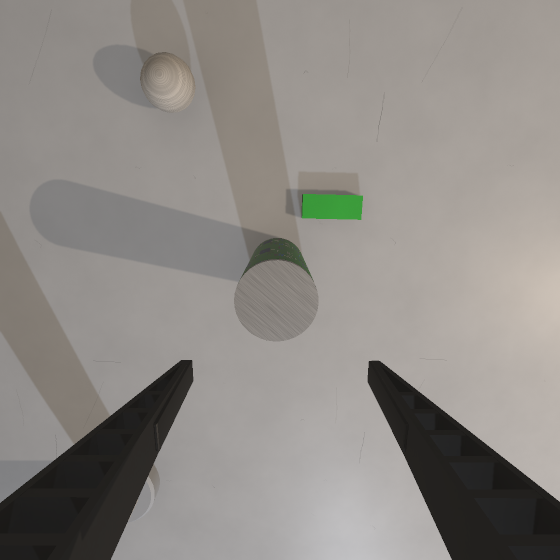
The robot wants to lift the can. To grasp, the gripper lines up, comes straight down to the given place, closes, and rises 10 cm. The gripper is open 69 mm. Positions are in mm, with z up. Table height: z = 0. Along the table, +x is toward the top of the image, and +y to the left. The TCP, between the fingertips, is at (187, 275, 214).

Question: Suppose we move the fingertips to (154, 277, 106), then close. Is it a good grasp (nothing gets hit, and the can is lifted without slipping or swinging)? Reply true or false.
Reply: false

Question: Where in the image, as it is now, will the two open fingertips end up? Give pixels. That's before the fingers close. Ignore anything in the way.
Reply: (229, 339) and (323, 339)

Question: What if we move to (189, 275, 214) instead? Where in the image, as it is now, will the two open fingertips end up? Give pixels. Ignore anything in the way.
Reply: (192, 365) and (368, 365)

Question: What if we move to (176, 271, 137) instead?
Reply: (231, 326) and (342, 326)
